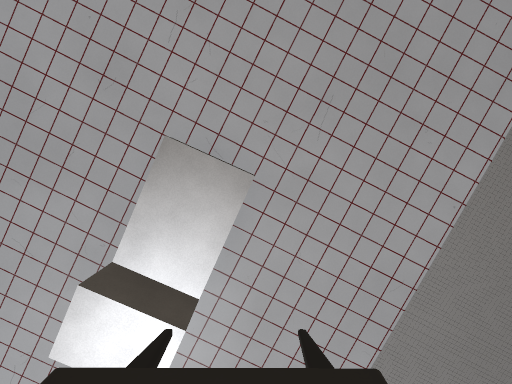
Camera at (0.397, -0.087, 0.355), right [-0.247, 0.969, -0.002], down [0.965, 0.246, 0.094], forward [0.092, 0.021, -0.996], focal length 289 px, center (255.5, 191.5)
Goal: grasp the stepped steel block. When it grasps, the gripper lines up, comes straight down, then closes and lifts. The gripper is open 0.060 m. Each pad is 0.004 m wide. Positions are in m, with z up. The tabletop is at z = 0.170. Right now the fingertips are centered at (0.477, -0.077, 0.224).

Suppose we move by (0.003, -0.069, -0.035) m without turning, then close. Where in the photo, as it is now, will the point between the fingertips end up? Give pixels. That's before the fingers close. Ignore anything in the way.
(126, 274)

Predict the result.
It slips out as the fingers close.

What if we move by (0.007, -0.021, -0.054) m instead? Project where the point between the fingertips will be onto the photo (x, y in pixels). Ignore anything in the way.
(207, 288)

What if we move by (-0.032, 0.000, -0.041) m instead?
(253, 244)
